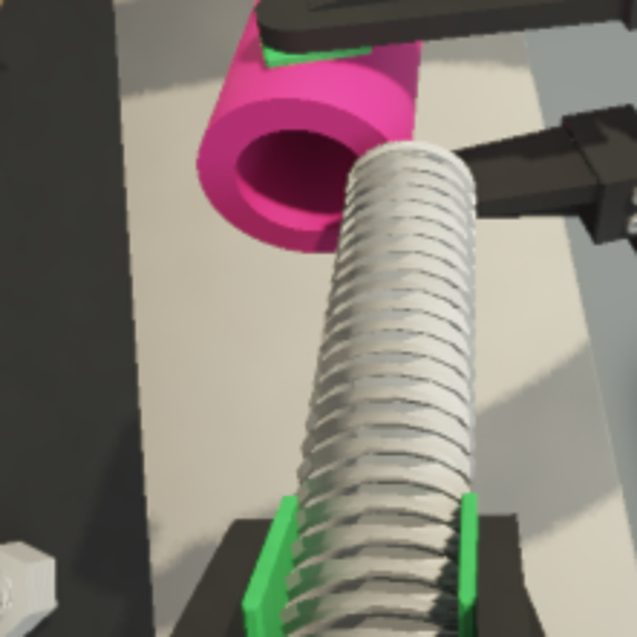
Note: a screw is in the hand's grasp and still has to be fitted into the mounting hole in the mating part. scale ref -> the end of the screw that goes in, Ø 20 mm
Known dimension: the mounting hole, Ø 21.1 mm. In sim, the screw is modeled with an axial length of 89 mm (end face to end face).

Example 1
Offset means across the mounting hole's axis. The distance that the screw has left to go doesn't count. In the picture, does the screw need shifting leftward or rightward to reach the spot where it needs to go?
It needs shifting leftward.

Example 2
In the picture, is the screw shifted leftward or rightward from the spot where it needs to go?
It's shifted rightward.
